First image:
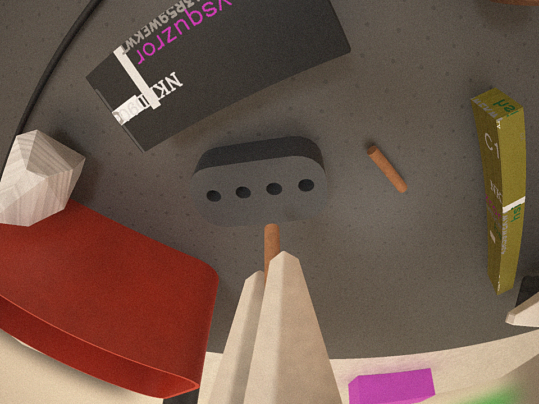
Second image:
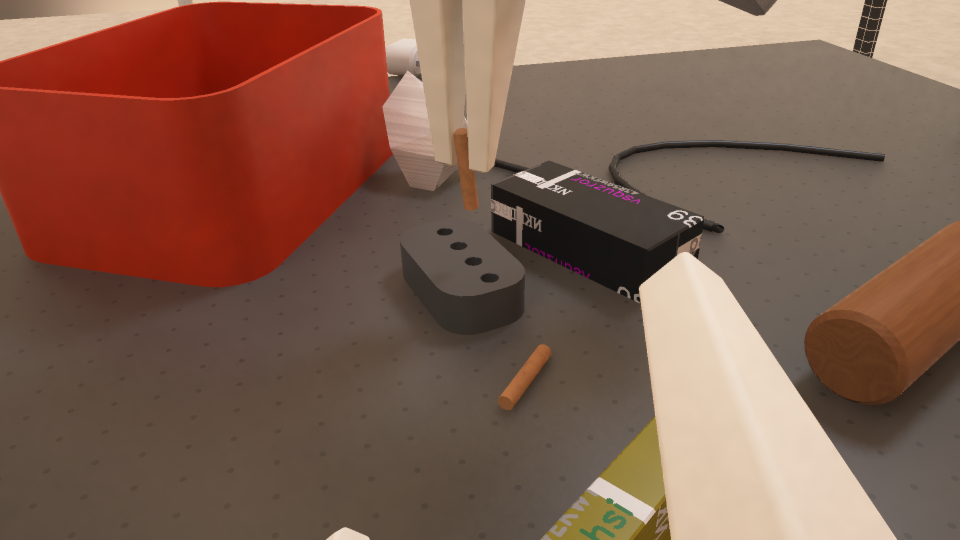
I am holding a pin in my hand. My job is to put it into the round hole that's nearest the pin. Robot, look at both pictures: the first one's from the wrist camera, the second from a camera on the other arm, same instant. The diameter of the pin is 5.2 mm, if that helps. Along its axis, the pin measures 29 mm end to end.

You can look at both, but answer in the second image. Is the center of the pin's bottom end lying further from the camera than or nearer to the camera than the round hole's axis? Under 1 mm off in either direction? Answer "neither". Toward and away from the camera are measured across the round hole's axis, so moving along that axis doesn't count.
neither

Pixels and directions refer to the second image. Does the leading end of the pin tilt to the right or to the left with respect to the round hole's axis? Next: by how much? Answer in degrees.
5 degrees right

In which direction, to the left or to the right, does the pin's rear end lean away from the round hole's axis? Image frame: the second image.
Left

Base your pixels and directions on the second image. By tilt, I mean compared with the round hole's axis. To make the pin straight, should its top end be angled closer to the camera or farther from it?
It should be angled farther from the camera.

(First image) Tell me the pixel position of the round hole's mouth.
x=274, y=189

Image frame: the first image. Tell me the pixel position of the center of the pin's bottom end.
x=271, y=228

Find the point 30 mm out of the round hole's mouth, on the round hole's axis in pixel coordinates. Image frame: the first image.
x=270, y=244

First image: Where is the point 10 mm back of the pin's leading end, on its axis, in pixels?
x=272, y=251

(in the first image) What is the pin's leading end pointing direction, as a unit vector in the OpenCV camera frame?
[-0.01, -0.73, 0.68]

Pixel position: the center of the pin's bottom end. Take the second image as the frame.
x=471, y=206

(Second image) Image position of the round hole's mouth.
x=473, y=261

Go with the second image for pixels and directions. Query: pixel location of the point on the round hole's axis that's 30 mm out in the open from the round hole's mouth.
x=471, y=186

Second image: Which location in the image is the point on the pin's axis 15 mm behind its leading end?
x=466, y=169

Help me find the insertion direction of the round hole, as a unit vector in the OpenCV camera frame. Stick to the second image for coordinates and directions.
[0.02, 0.86, 0.52]

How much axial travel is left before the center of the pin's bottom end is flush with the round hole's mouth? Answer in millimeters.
22.4 mm

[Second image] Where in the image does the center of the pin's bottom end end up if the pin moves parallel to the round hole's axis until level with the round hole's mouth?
x=473, y=261

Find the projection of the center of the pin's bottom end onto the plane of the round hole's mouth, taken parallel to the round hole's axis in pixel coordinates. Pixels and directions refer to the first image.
x=274, y=189
